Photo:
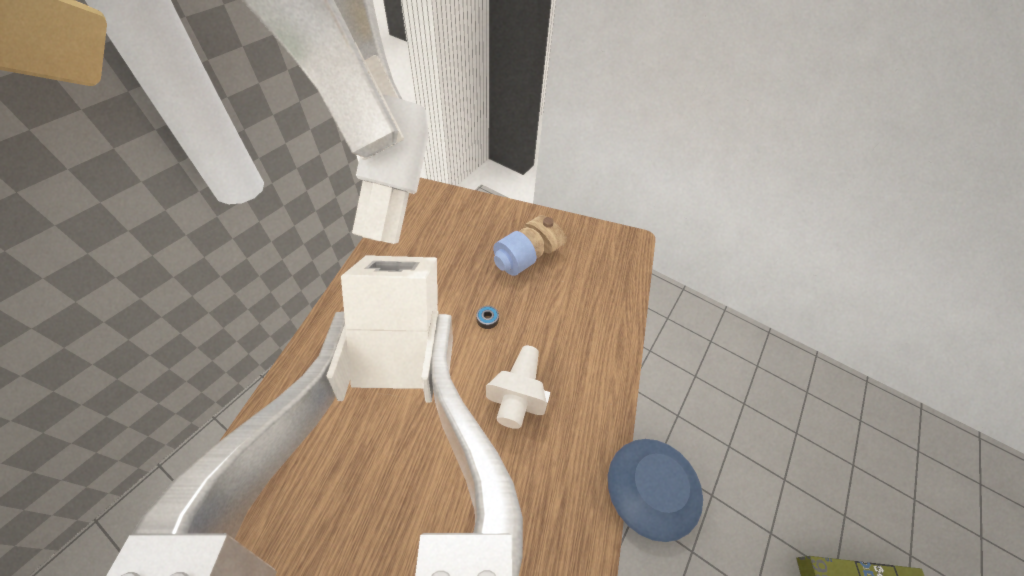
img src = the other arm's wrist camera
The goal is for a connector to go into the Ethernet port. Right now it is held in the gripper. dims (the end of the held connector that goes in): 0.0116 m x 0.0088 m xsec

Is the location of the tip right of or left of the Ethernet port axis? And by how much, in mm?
Left, 4.4 mm
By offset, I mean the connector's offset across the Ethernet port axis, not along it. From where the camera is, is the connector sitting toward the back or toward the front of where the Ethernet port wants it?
front
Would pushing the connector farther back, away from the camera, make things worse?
No
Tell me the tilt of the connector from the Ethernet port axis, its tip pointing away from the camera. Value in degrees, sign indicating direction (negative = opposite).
-7
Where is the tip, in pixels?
(375, 238)
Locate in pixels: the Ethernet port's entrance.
(393, 265)
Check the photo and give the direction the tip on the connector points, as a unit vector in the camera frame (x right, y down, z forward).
[-0.25, 0.96, 0.12]
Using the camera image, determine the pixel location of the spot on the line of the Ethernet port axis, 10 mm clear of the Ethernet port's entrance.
(391, 232)
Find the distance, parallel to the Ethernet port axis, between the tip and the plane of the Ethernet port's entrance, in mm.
8.6 mm
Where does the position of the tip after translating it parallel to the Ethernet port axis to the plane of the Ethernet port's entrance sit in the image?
(377, 267)
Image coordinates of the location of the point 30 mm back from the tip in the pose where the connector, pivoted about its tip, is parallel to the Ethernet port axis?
(369, 125)
